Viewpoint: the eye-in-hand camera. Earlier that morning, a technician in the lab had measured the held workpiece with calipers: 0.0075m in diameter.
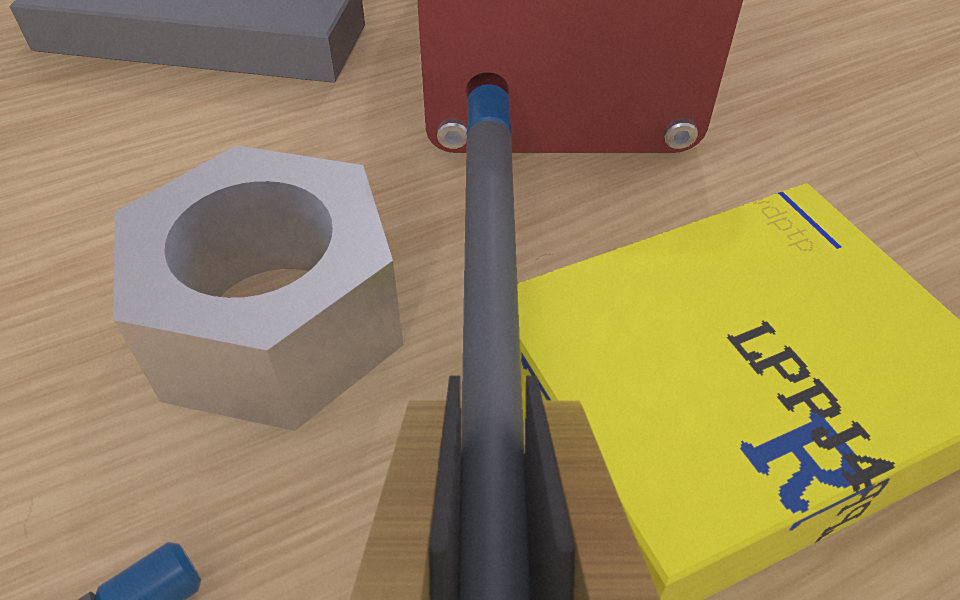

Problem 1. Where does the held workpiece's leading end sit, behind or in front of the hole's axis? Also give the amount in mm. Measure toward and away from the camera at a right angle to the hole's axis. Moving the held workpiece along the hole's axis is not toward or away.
5 mm in front
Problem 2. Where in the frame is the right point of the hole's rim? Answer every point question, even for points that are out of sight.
[509, 90]
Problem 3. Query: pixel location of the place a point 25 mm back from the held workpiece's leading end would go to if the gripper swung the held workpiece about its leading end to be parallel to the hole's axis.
[489, 194]
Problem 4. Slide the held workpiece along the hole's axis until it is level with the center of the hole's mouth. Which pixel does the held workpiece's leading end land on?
[488, 66]
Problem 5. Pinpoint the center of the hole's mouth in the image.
[487, 91]
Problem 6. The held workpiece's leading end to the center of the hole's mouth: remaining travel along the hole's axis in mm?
10 mm
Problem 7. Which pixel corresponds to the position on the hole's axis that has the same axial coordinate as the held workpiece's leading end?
[487, 124]
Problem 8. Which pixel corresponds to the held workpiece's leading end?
[488, 99]
